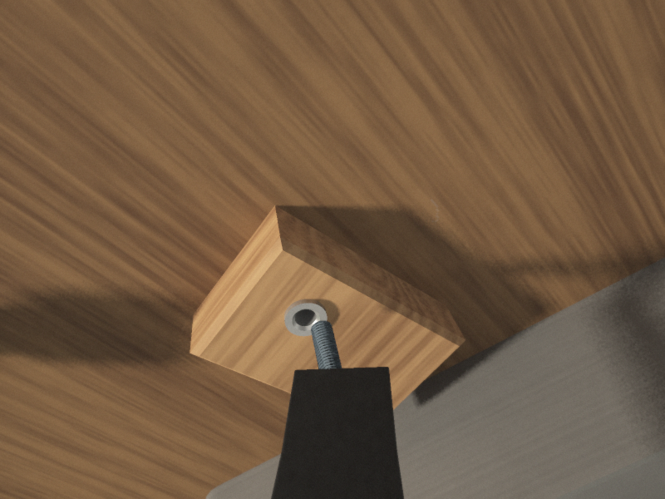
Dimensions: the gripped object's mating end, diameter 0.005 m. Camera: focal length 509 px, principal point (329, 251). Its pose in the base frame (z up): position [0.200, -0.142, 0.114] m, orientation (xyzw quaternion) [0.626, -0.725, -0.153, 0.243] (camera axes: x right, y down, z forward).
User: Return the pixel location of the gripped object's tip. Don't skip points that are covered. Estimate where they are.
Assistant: (321, 327)

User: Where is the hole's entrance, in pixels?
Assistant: (306, 319)

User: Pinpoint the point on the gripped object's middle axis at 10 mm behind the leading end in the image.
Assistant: (328, 360)

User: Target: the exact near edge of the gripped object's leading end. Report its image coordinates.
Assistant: (319, 320)

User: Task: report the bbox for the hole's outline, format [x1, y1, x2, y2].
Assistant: [295, 311, 316, 328]

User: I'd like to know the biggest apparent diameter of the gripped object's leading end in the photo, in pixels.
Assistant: 21 px

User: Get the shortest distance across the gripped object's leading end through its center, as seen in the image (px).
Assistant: 15 px

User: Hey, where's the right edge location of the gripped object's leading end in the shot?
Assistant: (331, 325)

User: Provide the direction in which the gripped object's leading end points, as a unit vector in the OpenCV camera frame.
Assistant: [-0.16, -0.57, 0.80]

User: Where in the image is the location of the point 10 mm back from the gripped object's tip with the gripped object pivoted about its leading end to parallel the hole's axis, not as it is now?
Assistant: (328, 358)

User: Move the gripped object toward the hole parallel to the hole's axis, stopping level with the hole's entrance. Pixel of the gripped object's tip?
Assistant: (317, 308)

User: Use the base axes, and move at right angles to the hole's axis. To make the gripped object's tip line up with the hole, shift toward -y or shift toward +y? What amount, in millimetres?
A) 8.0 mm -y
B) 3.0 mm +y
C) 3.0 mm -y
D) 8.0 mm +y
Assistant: B

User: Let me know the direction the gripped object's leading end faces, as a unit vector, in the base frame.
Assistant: [0.06, 0.00, -1.00]

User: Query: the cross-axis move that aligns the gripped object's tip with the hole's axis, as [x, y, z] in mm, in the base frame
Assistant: [-2.8, 3.0, 0.0]

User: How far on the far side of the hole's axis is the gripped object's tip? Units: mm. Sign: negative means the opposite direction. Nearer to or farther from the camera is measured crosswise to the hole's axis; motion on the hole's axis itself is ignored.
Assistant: -2.6

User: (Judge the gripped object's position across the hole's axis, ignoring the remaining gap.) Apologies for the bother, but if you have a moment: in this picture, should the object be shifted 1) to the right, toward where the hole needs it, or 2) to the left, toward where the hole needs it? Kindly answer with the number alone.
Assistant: 2

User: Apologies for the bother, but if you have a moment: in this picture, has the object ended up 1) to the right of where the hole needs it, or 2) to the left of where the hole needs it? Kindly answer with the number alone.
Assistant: 1

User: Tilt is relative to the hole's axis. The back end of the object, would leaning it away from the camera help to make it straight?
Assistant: No

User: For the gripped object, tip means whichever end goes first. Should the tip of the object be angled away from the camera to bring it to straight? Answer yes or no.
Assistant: yes

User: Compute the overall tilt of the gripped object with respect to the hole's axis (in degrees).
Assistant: 3°
